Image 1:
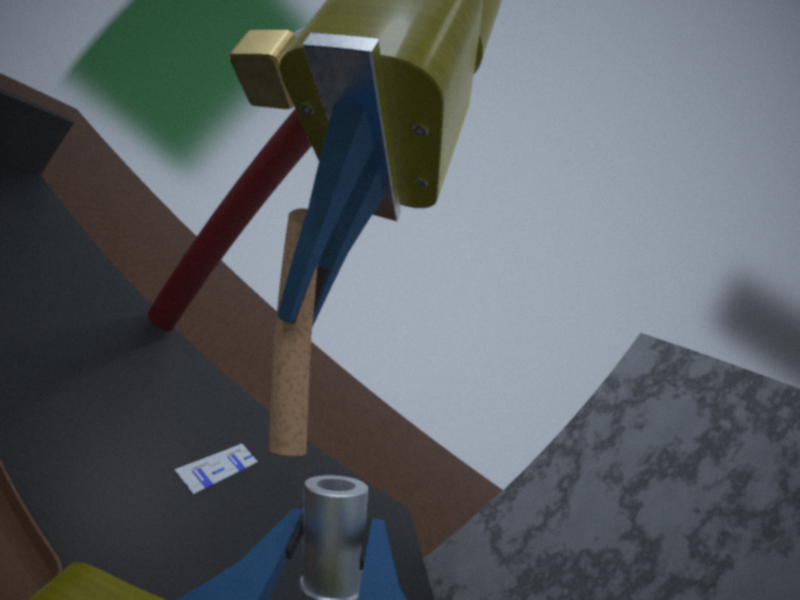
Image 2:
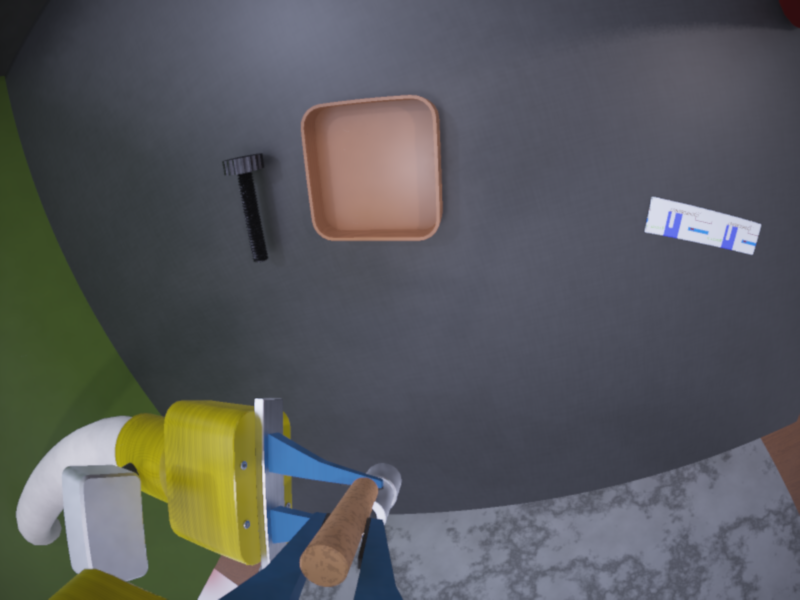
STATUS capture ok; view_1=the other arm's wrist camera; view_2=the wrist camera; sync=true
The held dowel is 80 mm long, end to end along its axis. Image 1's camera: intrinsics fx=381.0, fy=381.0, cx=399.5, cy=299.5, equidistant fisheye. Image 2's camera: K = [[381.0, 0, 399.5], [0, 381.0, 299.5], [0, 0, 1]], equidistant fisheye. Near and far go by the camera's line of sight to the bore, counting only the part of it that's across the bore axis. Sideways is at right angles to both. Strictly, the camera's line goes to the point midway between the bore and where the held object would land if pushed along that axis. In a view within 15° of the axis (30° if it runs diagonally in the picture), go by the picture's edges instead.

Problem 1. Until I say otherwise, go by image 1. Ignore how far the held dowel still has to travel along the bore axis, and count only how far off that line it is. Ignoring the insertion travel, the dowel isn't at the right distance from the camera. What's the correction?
Bring it closer to the camera.
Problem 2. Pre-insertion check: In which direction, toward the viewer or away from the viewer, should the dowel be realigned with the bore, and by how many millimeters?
Toward the viewer, 5.2 mm
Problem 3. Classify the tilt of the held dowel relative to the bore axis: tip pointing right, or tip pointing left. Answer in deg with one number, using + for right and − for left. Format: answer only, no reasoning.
1
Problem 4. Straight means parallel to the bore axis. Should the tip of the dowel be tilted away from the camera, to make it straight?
Yes
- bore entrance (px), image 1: (336, 484)
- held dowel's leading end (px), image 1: (287, 453)
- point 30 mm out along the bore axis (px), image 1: (341, 390)
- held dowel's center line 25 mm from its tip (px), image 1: (290, 375)
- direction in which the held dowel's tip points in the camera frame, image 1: [-0.03, 0.98, -0.22]
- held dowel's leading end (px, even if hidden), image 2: (364, 489)
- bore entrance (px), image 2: (364, 517)
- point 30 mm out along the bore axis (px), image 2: (351, 542)
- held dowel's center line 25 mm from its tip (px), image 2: (356, 505)
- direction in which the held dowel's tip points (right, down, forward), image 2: [0.03, 0.24, 0.97]
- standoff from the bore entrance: 7.7 mm
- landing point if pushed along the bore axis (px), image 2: (367, 485)
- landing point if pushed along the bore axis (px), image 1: (287, 476)
